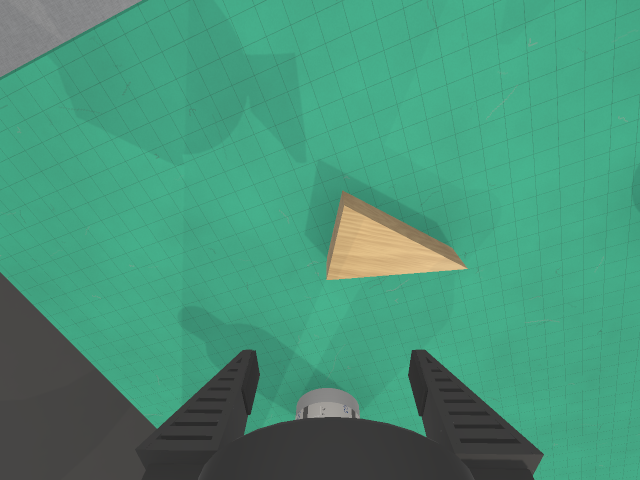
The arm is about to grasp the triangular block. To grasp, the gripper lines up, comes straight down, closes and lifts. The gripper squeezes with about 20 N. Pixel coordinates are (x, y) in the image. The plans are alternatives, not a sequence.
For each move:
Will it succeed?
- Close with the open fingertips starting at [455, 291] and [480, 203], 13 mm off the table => Yes
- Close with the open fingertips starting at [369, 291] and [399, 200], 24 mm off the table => Yes
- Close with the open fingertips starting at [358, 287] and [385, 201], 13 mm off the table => Yes
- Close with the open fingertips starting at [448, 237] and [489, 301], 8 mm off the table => No
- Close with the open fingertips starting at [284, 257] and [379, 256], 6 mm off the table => No
